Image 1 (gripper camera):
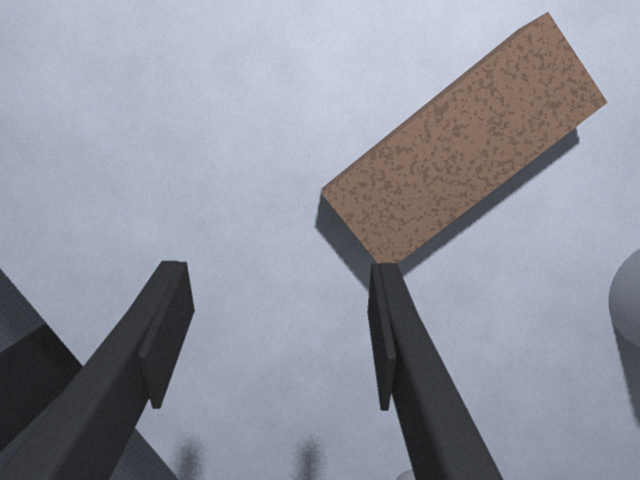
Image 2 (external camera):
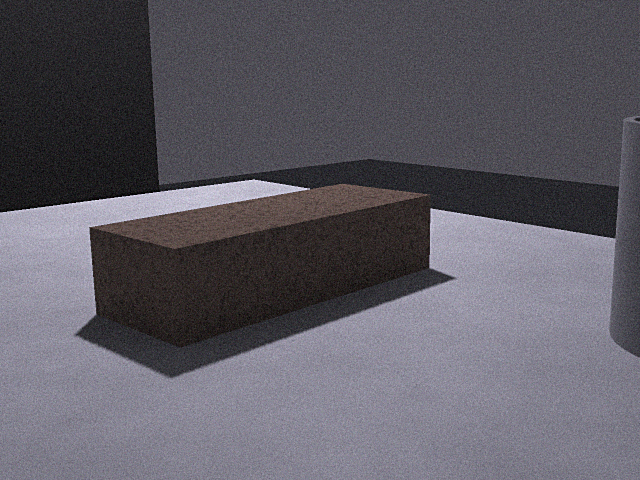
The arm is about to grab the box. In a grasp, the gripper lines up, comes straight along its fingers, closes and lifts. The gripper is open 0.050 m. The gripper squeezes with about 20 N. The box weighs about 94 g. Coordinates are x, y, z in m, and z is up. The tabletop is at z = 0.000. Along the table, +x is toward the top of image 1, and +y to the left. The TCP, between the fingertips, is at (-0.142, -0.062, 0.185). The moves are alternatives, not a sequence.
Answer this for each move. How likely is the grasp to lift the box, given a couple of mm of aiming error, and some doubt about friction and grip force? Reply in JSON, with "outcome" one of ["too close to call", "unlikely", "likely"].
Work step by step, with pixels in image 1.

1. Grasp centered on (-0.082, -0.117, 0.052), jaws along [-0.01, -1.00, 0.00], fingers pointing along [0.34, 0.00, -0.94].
Open fingertips: (355, 106) and (448, 107)
Their height above the table: 0.052 m
Way in: clear.
Between the pads: nothing. They close 0.012 m short of it.
Answer: {"outcome": "unlikely"}

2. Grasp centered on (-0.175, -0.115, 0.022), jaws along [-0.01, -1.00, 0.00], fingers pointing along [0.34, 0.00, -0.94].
Open fingertips: (345, 261) and (423, 262)
Their height above the table: 0.022 m
Way in: clear.
The fingers overlap it by 0.016 m from their tips.
They meet a corner or a slope.
That's too steep for friction to hold.
Answer: {"outcome": "unlikely"}
